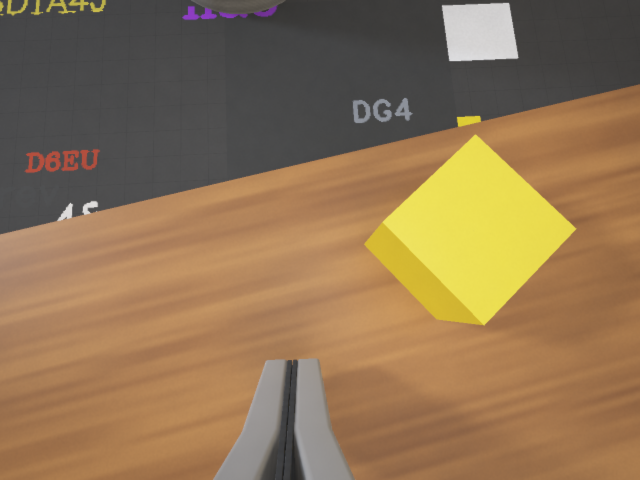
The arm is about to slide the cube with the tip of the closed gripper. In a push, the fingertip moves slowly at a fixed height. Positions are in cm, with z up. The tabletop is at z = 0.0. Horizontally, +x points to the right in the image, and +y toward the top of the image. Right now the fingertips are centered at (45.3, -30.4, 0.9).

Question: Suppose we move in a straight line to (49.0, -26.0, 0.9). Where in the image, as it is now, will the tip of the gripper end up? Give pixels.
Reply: (425, 228)

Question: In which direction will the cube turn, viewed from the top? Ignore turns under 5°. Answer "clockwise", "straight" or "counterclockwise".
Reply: clockwise

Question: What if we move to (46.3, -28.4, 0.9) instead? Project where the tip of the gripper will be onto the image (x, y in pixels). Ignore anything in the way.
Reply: (331, 314)
